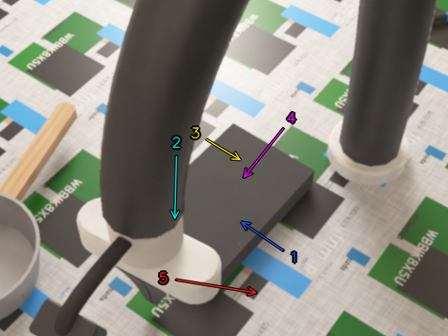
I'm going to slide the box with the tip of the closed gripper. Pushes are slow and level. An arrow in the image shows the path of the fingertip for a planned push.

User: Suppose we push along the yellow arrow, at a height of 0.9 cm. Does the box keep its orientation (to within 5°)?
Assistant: No
